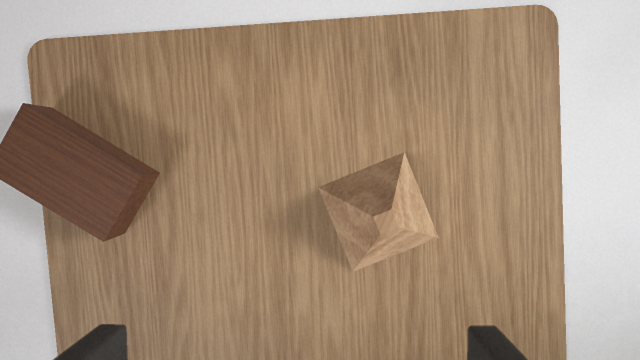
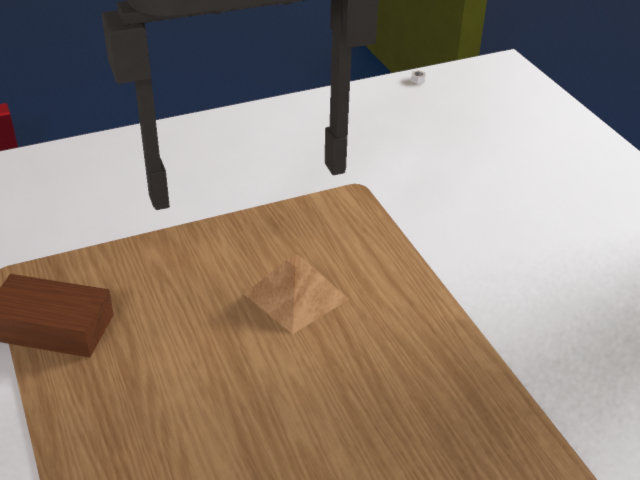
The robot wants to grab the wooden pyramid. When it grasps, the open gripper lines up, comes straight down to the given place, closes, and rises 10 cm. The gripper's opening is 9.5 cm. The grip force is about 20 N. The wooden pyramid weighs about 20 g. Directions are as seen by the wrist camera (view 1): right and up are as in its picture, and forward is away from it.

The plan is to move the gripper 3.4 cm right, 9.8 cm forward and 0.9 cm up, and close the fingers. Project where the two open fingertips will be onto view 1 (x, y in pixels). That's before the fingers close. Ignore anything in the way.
[279, 256] and [467, 256]

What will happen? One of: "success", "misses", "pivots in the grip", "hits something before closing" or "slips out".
slips out

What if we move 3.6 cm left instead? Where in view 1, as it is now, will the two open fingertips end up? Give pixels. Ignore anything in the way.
[2, 348] and [338, 350]

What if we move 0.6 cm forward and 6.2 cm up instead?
[138, 133] and [460, 131]

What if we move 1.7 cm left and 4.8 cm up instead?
[66, 178] and [403, 177]

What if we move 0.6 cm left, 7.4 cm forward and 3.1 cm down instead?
[187, 353] and [397, 354]
